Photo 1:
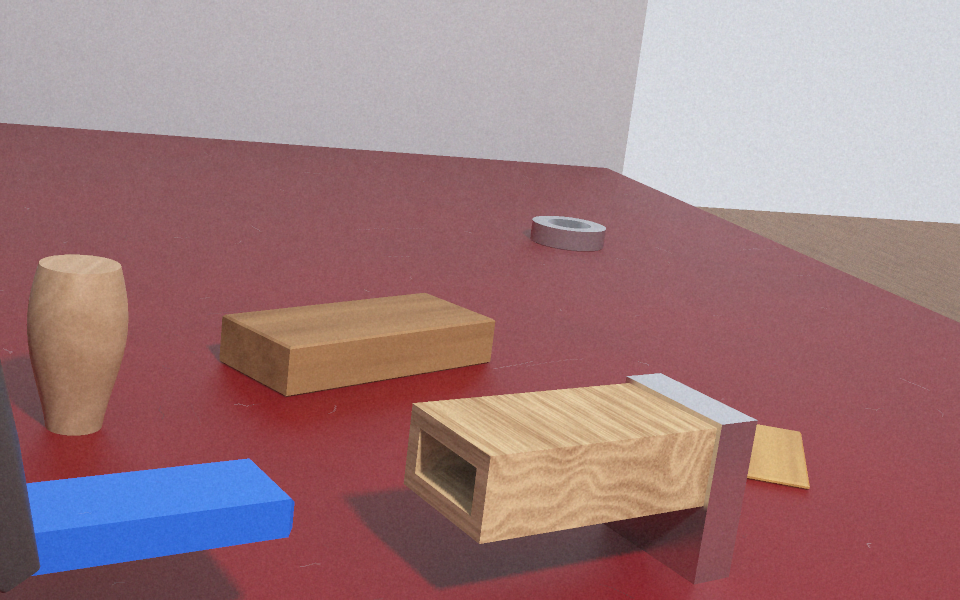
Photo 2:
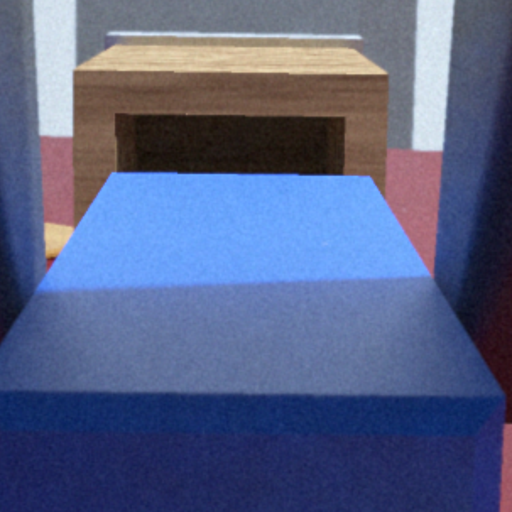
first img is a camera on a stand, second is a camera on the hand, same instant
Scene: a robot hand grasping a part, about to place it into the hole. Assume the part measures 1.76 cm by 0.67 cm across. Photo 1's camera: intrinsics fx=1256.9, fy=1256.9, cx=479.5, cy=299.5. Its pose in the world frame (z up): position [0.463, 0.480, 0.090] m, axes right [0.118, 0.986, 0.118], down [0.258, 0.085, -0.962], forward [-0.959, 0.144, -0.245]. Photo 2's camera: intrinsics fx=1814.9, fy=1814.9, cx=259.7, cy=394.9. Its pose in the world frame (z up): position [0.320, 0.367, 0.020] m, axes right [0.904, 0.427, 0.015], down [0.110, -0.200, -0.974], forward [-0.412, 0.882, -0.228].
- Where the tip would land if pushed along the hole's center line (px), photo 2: [241, 168]
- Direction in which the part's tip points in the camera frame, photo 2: [-0.01, -0.23, 0.97]
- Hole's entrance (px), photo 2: [229, 168]
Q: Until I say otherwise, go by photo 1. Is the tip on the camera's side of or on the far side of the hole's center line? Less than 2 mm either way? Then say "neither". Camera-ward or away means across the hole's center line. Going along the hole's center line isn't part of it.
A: neither
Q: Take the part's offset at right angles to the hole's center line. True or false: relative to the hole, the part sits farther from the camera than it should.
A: False
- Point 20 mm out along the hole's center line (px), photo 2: [227, 195]
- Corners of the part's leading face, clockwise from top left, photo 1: [257, 466], [294, 501], [292, 527], [255, 490]
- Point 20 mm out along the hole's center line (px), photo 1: [346, 483]
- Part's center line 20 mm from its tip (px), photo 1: [157, 511]
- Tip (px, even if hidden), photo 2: [240, 221]
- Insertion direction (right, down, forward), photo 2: [-0.01, -0.23, 0.97]
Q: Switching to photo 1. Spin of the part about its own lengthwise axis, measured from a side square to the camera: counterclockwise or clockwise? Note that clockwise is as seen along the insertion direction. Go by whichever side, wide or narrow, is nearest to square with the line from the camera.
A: Clockwise
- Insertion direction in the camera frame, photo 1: [0.84, -0.04, 0.55]
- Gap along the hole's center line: 34.1 mm
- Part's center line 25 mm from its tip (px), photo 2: [239, 281]
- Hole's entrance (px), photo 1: [444, 470]
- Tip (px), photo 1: [274, 495]
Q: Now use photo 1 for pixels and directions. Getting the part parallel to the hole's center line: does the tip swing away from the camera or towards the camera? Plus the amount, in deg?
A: 0°
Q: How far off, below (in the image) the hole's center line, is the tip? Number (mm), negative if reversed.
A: 0.5
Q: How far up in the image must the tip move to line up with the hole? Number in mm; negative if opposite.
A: 0.5
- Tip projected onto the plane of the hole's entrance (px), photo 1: [447, 473]
